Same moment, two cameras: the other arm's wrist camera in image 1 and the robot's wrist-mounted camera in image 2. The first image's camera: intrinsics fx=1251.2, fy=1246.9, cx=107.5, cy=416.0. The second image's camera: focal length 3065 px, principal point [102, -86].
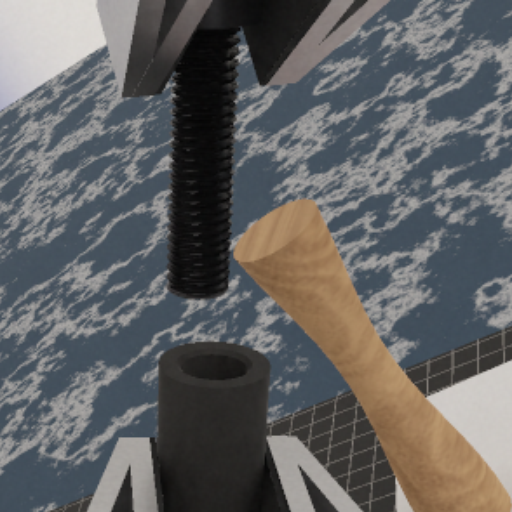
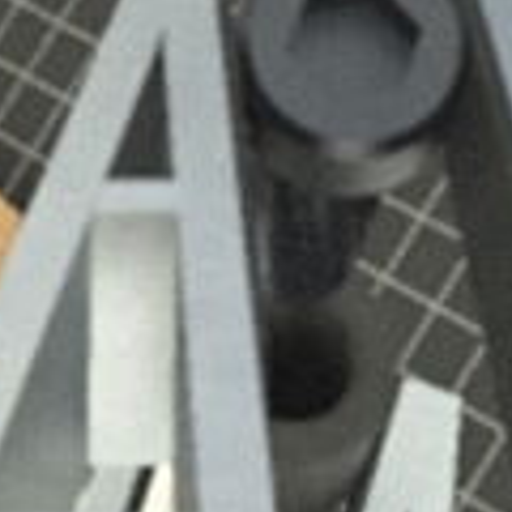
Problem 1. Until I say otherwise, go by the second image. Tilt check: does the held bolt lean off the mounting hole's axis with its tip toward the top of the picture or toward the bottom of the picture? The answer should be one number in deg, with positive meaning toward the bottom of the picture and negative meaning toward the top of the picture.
0
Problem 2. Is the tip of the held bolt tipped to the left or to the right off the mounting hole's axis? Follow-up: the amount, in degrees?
0°
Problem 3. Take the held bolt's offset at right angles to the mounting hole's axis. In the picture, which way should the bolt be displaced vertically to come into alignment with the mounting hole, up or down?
Down
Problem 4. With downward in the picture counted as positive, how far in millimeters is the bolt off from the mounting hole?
-5.2 mm
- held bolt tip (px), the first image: [197, 288]
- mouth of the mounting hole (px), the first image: [214, 363]
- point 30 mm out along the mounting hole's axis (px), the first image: [224, 123]
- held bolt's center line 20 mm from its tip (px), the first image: [203, 129]
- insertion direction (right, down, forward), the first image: [0.00, 0.89, 0.46]
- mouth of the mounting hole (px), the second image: [293, 358]
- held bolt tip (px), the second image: [296, 247]
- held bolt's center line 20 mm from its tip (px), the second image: [322, 153]
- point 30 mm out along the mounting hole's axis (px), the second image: [333, 233]
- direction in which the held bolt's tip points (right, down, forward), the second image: [-0.02, 0.37, 0.93]
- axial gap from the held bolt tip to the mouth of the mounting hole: 8.1 mm
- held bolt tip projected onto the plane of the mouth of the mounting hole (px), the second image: [287, 279]
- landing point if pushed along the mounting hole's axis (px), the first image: [195, 348]
